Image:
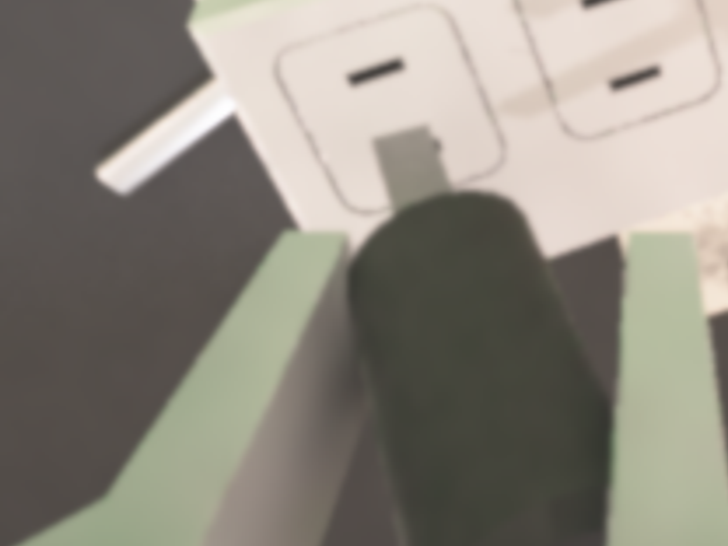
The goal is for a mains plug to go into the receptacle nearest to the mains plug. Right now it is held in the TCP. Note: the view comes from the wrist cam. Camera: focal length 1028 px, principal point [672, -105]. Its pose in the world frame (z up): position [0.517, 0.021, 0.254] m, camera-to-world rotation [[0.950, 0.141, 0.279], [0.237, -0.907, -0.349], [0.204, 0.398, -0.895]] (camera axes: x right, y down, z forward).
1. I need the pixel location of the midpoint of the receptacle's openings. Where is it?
[395, 113]
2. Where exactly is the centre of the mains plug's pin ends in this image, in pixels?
[404, 175]
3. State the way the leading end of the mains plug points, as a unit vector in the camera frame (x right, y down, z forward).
[-0.43, -0.46, 0.78]
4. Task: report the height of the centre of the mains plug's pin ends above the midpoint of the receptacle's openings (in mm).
8.6 mm
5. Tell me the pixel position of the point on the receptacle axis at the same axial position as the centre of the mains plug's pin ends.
[392, 158]
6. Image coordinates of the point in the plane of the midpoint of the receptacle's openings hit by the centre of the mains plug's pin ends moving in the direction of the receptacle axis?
[406, 130]
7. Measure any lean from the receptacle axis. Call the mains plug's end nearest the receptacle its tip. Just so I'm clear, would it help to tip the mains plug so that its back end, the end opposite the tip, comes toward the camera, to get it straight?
Yes
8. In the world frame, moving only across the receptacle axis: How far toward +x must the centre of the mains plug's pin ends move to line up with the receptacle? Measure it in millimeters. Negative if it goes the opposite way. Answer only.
-1.6
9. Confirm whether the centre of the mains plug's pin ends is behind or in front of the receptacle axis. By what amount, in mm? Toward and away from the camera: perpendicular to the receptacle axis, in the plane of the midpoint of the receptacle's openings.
behind, 2.5 mm
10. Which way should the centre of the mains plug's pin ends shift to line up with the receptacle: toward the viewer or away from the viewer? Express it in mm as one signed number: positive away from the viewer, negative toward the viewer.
-2.5
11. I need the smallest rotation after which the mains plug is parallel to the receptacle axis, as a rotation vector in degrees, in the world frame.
[-3, -15, 0]
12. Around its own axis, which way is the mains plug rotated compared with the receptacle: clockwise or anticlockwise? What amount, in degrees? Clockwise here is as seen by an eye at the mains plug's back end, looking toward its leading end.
clockwise, 15°
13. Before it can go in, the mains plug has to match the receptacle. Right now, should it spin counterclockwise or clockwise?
counterclockwise
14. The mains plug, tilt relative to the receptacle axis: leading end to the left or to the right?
left
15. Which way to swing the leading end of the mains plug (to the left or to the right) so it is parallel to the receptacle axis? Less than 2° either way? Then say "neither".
right
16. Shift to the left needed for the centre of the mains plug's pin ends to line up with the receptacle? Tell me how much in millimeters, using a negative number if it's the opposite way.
1.4
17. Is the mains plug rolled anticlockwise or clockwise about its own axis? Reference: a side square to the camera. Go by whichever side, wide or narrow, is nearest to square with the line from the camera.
clockwise
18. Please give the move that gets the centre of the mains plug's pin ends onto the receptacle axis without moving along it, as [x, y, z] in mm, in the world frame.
[-1.6, 2.3, 0.0]
